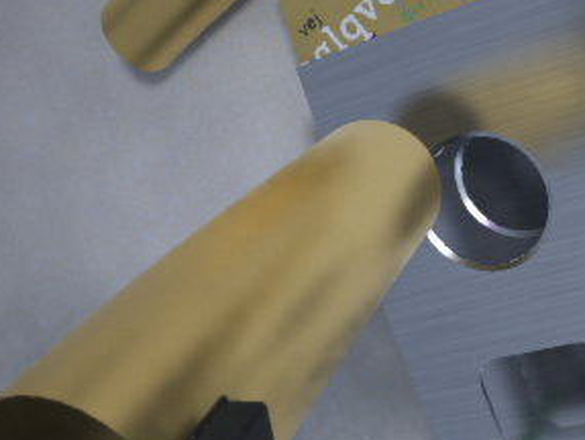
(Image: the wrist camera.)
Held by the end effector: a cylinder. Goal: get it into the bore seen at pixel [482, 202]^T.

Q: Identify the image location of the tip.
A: (372, 189)

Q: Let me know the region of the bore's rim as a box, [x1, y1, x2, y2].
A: [420, 137, 547, 265]

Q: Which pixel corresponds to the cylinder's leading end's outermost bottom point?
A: (380, 256)

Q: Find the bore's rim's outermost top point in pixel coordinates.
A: (478, 136)

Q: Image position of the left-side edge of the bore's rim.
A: (421, 201)

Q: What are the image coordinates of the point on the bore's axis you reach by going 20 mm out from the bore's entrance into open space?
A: (447, 232)

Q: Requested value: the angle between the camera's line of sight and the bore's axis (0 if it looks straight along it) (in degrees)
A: 26°

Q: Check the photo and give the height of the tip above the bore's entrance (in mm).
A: 17.2 mm

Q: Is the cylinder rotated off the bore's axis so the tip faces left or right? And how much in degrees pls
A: left, 10°

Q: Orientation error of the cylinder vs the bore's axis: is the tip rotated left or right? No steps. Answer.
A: left

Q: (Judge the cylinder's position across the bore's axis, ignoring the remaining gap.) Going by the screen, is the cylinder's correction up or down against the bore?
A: The correction is down on the screen.

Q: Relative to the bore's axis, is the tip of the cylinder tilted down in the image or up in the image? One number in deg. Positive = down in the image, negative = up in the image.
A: 0
